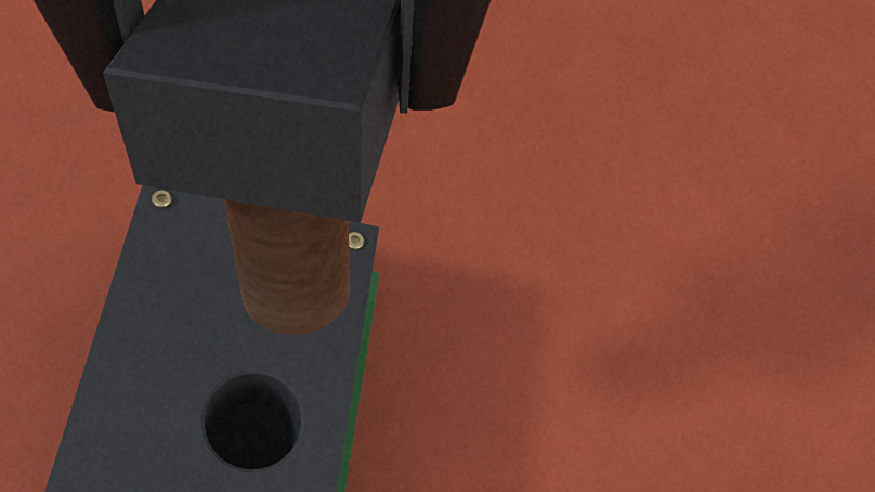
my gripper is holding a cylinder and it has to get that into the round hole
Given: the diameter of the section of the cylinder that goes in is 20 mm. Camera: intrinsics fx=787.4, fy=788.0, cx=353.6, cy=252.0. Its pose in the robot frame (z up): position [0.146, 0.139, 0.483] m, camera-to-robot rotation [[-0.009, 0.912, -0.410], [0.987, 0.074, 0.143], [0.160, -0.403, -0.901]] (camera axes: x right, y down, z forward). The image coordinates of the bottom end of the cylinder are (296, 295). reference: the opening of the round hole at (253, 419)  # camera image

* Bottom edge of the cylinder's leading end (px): (294, 332)
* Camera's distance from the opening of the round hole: 17.5 cm
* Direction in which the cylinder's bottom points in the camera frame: [0.00, 0.65, 0.76]
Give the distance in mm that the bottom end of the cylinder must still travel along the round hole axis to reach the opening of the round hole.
Hard to tell from nearly end-on: probably 17 to 36 mm. A look from the side would settle it.
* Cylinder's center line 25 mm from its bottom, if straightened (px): (311, 239)
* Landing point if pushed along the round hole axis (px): (282, 347)
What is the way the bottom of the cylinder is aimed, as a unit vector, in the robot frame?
[0.28, 0.16, -0.95]
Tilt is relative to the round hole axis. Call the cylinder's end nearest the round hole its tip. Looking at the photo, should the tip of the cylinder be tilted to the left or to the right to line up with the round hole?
To the left.
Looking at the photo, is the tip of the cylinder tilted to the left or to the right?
To the right.
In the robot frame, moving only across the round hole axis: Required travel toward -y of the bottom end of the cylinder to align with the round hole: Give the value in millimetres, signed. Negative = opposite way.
5
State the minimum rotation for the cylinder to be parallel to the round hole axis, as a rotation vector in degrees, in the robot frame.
[-9, 16, 0]
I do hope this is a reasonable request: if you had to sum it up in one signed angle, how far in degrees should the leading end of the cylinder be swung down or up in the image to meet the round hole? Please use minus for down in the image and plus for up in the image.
+16°
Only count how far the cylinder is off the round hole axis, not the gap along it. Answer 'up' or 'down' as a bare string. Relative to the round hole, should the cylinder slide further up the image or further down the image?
down
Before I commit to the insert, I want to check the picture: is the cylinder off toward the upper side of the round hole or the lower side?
It's off toward the upper side in the picture.
